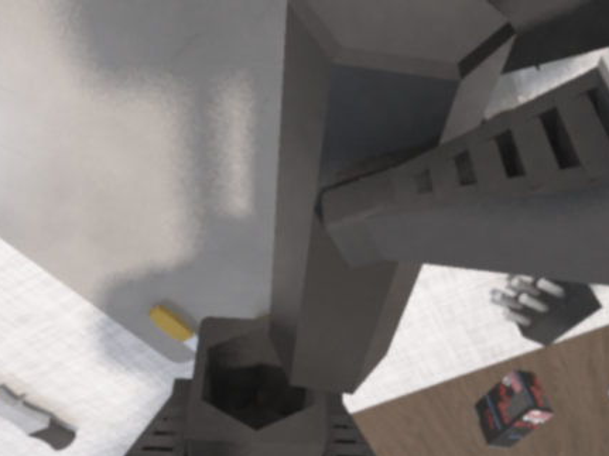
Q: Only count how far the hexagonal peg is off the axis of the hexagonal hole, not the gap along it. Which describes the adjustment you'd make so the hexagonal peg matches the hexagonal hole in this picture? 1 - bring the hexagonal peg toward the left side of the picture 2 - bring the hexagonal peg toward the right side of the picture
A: 1
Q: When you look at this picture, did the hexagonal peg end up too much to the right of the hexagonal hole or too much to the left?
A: right
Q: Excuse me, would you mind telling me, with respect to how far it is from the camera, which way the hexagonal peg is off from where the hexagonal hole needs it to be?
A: Too far from the camera
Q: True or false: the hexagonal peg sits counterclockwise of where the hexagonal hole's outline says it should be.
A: True.
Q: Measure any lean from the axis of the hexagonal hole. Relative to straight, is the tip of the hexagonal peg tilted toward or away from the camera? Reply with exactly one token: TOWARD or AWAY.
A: AWAY
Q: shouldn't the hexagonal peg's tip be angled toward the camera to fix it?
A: yes
